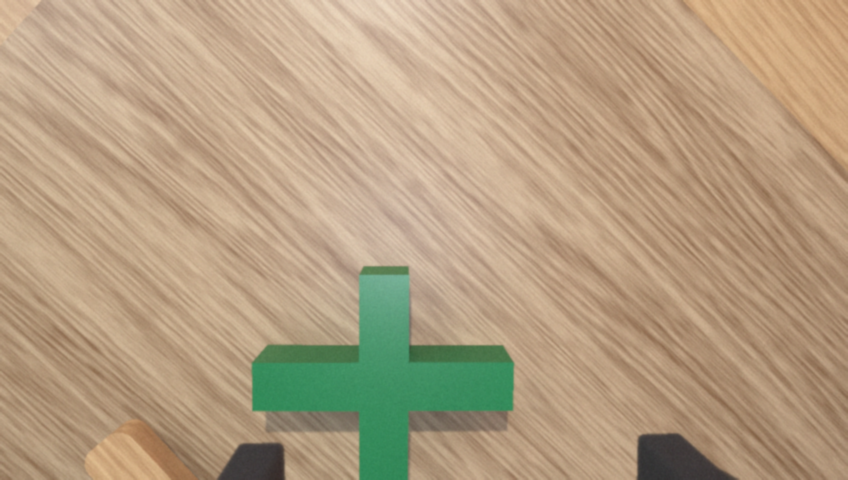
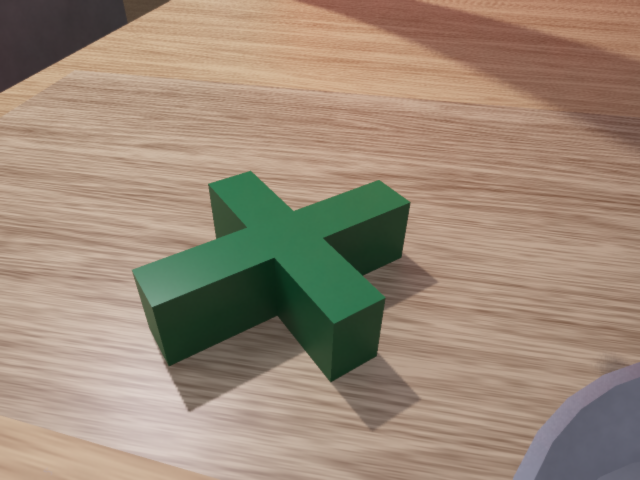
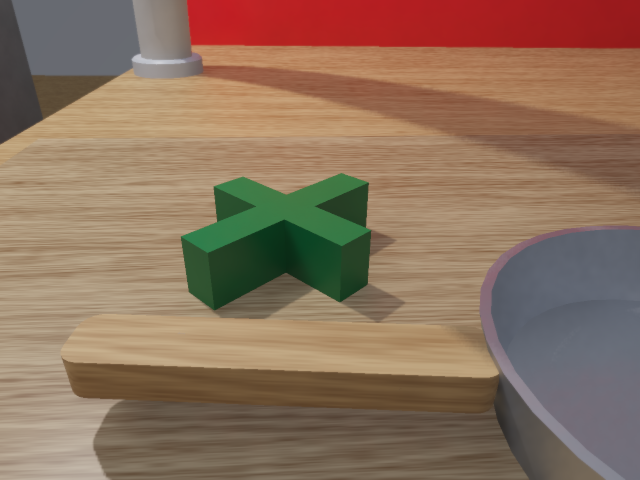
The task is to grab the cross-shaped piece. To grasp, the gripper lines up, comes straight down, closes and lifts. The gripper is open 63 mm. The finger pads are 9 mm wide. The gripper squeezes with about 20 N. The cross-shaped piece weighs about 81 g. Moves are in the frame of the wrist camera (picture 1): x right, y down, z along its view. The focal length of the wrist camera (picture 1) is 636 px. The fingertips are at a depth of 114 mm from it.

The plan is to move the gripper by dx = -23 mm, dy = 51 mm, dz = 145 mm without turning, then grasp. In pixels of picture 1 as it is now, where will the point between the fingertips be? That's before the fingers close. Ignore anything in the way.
[385, 466]

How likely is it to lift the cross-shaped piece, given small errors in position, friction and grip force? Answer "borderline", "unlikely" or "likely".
likely

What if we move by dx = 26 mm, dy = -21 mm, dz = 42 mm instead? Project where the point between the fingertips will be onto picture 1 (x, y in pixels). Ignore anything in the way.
[555, 320]

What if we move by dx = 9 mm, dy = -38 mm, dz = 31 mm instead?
[494, 255]

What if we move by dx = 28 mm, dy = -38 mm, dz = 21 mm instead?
[589, 253]

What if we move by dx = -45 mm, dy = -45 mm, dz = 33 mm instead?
[260, 221]
